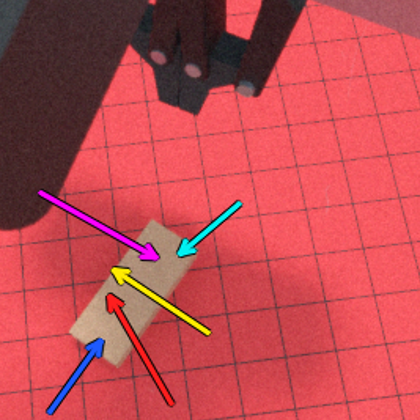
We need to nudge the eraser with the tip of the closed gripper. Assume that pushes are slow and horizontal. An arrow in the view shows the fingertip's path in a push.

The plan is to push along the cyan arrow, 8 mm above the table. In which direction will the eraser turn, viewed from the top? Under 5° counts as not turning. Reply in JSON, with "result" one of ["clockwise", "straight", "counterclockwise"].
{"result": "straight"}
